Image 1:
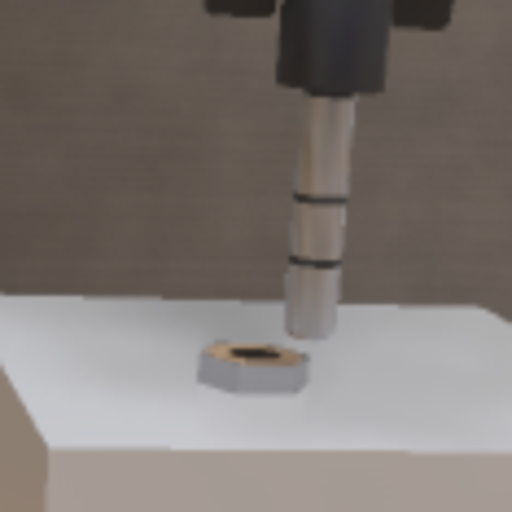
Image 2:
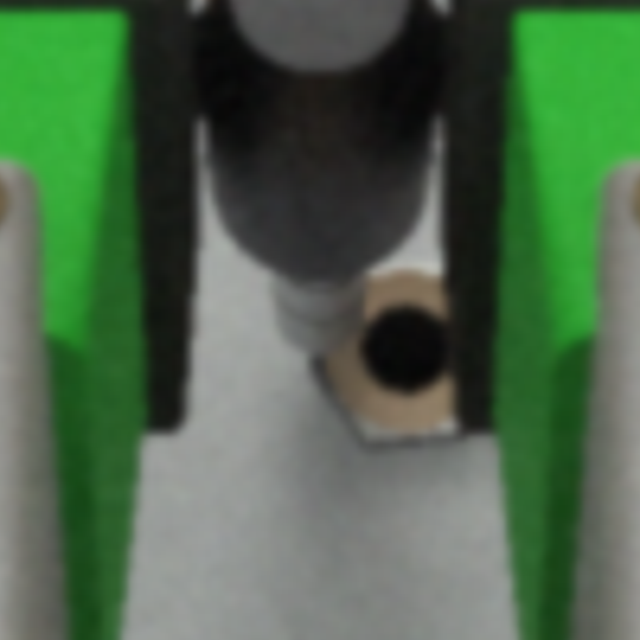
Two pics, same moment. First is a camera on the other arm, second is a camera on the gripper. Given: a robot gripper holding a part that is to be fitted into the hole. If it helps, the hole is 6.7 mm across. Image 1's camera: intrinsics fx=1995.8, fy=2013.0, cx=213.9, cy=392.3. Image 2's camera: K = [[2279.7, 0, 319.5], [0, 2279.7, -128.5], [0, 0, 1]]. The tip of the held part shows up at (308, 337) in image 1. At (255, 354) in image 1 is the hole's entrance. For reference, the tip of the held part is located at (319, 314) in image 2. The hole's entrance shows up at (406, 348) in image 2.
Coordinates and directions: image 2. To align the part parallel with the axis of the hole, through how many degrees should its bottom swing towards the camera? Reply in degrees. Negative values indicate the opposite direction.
0
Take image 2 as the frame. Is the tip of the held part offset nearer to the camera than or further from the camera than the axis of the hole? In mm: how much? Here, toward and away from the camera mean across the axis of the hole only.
further, 1.2 mm
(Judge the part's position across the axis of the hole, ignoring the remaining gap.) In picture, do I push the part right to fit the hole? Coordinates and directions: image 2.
Yes
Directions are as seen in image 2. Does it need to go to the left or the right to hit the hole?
right
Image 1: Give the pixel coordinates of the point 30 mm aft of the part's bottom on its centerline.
(329, 87)
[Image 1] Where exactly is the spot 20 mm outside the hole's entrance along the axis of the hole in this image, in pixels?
(267, 191)
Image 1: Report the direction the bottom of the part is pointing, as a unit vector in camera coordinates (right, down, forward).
[-0.07, 0.97, 0.23]
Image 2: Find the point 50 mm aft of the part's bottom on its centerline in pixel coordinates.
(319, 42)
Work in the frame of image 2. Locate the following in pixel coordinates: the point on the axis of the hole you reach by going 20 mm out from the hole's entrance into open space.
(417, 265)
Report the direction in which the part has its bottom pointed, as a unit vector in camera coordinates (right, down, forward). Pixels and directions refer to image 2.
[0.00, 0.45, 0.89]
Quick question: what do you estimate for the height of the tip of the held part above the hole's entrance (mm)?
2.8 mm
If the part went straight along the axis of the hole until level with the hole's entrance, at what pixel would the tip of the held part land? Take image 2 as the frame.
(319, 325)
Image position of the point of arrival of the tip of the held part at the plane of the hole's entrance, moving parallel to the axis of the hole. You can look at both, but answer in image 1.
(306, 359)
